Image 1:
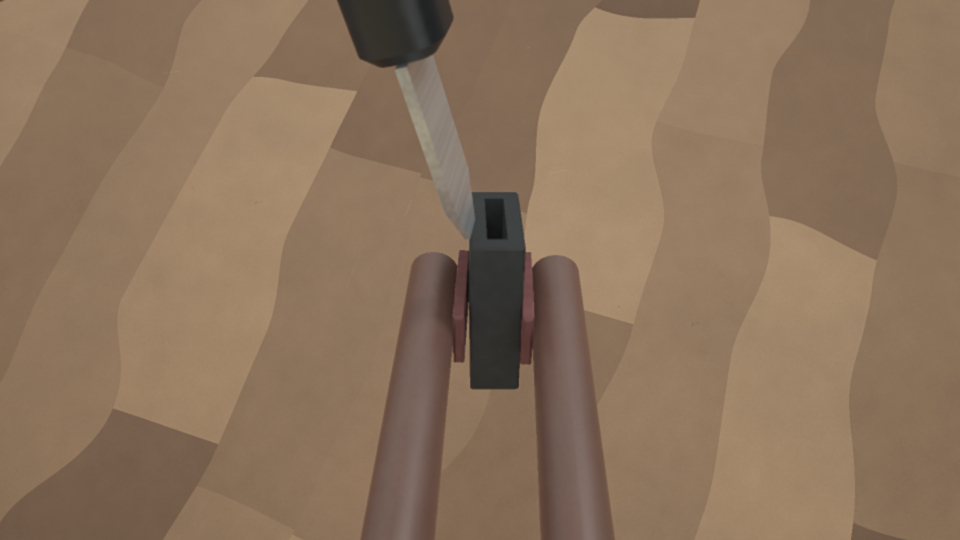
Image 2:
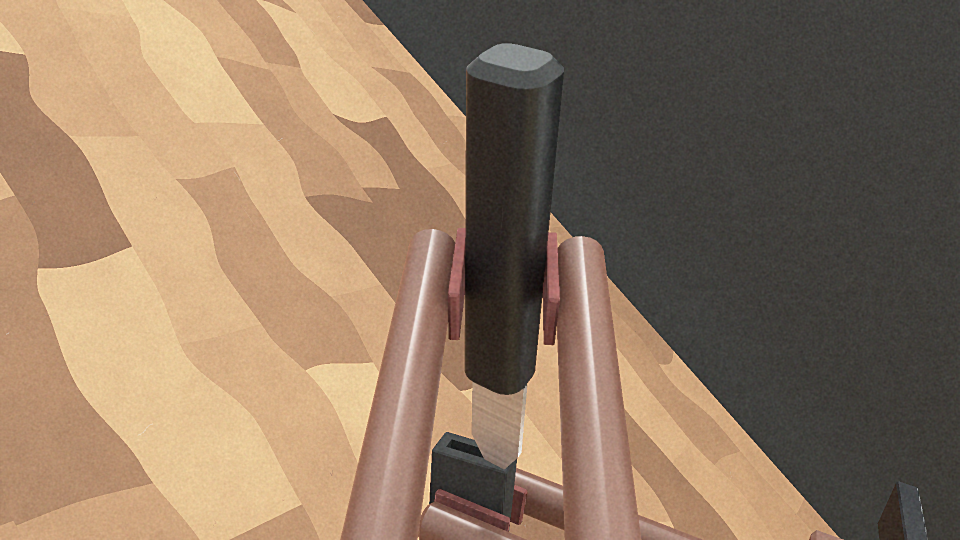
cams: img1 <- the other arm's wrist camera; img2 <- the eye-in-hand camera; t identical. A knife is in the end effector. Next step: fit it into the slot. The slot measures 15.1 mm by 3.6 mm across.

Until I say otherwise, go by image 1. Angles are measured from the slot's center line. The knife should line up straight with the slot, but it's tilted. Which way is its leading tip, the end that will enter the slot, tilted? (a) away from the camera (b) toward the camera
a

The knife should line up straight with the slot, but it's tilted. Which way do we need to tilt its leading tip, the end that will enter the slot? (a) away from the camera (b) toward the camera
b

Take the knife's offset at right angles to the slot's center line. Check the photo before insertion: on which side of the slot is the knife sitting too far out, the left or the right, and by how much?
The left, 4.5 mm

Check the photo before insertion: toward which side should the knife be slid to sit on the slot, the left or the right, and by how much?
The right, 4.5 mm

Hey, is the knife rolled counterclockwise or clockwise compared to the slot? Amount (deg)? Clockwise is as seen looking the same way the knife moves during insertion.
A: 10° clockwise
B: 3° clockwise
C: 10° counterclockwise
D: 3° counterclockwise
A

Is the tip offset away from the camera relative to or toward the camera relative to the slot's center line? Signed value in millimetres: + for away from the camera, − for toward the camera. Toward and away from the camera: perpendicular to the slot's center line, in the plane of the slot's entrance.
-7.4

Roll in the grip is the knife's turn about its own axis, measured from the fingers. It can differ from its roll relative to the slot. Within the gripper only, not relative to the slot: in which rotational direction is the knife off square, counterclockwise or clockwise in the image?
Clockwise

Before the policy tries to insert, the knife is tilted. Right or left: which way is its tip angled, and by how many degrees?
Right, 15 degrees

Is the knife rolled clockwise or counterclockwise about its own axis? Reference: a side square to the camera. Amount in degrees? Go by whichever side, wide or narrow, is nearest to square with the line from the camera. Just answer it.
clockwise, 19°

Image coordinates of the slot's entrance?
[495, 217]

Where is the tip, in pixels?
[470, 229]

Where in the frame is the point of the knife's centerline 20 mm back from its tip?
[435, 124]

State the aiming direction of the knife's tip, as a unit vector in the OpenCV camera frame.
[0.26, 0.76, 0.59]

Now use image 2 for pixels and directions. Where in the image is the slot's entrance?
[475, 450]

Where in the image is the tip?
[495, 463]

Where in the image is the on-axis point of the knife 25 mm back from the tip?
[498, 396]

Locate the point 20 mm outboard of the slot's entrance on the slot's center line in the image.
[480, 385]

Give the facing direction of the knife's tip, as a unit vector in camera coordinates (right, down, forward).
[-0.01, 0.78, 0.63]

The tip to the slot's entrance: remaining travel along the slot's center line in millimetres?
1.9 mm

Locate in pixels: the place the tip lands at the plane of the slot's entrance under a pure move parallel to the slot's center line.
[494, 469]

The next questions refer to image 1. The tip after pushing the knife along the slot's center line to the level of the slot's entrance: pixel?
[470, 238]

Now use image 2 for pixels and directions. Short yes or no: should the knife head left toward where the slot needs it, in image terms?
Yes

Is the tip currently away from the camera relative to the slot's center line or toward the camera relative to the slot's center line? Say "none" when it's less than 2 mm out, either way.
toward

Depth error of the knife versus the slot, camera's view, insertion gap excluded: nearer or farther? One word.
nearer
